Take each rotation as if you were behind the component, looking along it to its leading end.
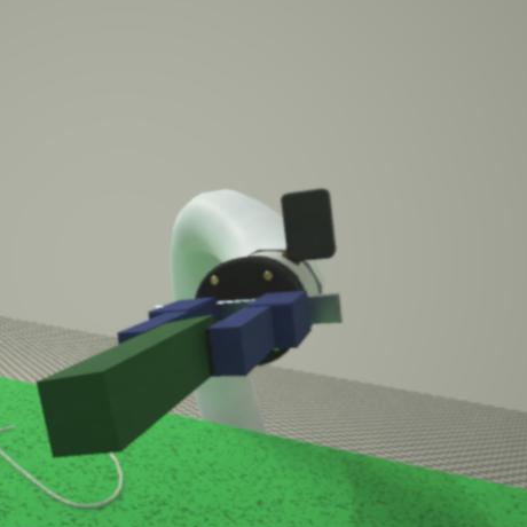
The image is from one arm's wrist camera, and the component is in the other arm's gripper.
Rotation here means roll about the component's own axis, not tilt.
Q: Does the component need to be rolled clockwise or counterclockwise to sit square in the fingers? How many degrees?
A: Counterclockwise, 7°
